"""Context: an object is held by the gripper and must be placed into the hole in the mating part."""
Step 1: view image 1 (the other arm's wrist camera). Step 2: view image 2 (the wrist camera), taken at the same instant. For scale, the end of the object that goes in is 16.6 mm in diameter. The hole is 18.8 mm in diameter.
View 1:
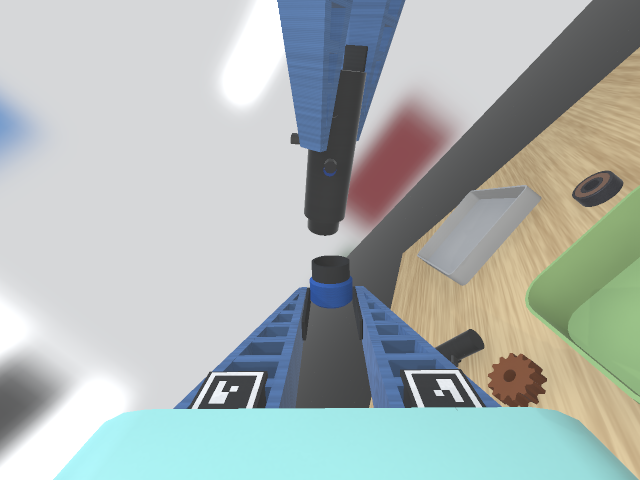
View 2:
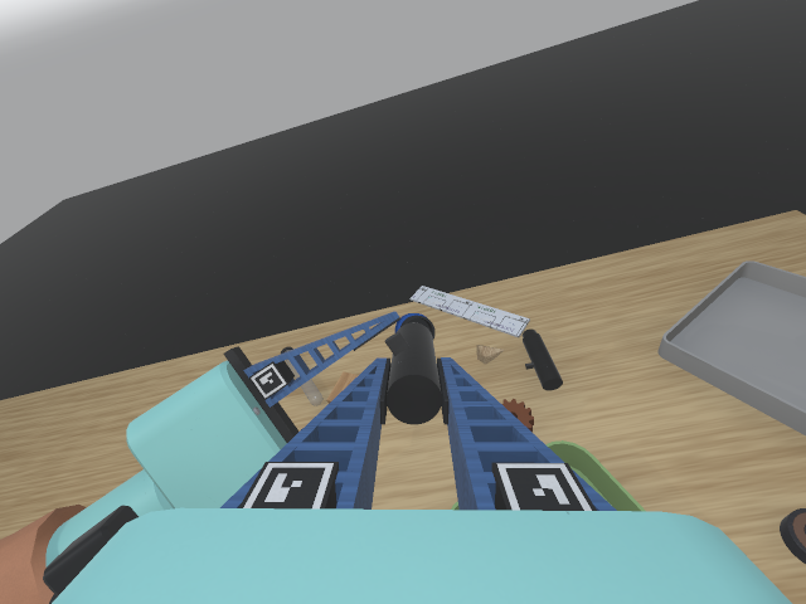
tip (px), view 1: (322, 228)
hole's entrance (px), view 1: (330, 261)
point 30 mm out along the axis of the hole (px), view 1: (329, 208)
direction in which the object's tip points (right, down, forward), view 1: [-0.09, 0.85, 0.52]
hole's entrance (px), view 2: (418, 332)
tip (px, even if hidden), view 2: (413, 335)
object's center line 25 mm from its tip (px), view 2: (413, 352)
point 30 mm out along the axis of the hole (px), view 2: (429, 336)
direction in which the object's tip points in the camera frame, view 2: [0.03, -0.25, 0.97]
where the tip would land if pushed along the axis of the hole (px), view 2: (407, 333)
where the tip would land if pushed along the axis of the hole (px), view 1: (324, 264)
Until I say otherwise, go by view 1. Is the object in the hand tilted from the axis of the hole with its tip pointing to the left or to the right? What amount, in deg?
left, 7°
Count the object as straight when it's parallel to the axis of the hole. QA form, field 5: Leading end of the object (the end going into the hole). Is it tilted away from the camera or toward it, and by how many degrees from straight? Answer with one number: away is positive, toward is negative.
17°
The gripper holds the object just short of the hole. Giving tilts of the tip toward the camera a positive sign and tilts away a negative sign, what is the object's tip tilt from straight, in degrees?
-17°
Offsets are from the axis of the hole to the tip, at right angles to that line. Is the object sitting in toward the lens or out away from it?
in
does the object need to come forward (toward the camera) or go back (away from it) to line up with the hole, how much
back, 6.0 mm
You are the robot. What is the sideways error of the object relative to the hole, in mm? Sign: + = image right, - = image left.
-3.6 mm
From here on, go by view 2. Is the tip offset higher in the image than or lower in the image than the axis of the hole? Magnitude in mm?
lower, 0.4 mm
